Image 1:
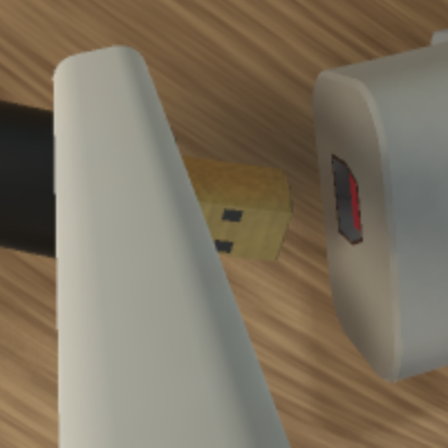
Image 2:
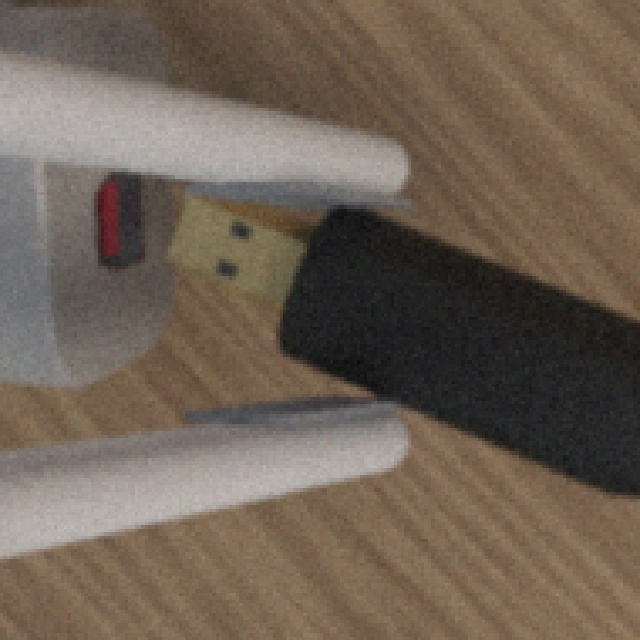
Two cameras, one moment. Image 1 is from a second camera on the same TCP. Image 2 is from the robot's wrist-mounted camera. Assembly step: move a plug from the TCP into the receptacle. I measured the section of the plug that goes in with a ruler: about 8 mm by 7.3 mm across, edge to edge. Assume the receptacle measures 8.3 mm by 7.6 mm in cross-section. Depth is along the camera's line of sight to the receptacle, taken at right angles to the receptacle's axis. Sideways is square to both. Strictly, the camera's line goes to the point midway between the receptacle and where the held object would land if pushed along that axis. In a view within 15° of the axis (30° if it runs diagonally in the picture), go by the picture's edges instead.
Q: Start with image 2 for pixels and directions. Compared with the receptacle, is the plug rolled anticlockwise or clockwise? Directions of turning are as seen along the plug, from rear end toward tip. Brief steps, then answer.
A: Across its tip, its midline runs from (174, 268) to (206, 183)
Matched to the receptacle, that would run from (178, 267) to (201, 184)
So it's rolled about 14° clockwise
=> Clockwise
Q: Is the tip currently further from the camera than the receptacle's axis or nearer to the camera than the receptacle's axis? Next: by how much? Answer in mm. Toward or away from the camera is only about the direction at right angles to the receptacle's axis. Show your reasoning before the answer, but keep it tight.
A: Image 2: tip at (190, 226), receptacle at (119, 219)
Image 1: tip at (279, 219), receptacle at (347, 202)
Let g be the gap along the axis, d the offset away from image 2's camera, and s the offset downward in image 2
s ≈ 0.2 mm
In image 2 it looks 6.1 mm out along the axis: 0.88 g + 0.47 d = 6.1
In image 1 it looks 0.2 mm across the axis (down is positive): -0.52 d - 0.86 s = 0.2
Solving: g = 7.3 mm, d = -0.7 mm
=> 0.7 mm nearer
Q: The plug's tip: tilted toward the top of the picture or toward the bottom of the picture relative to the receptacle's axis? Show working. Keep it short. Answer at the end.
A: Tip at (190, 226)
30 mm back along its center line: (504, 357)
If it were straight, that would be at (520, 248)
The difference has a component of 110.6 px toward the bottom of the picture
At about 11.99 px/mm, that's 110.6 / 11.99 = 9.2 mm
Its rear end leans asin(9.2 / 30) = 18° that way, so its tip points toward the top of the picture
=> Up
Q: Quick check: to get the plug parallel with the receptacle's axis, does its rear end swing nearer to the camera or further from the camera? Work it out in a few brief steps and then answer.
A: If it were straight, the plug would be seen about 64° from end-on
It's seen about 70° from end-on
Its rear end leans 70 - 64 = 6° further from the camera, so its tip points nearer to the camera
=> Nearer
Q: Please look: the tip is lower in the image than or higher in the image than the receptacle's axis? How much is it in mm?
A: 0.2 mm lower
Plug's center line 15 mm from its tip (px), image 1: (131, 199)
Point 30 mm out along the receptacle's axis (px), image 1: (49, 253)
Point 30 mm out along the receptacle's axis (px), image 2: (440, 241)
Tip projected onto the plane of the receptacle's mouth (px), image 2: (115, 220)
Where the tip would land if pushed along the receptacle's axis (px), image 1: (349, 204)
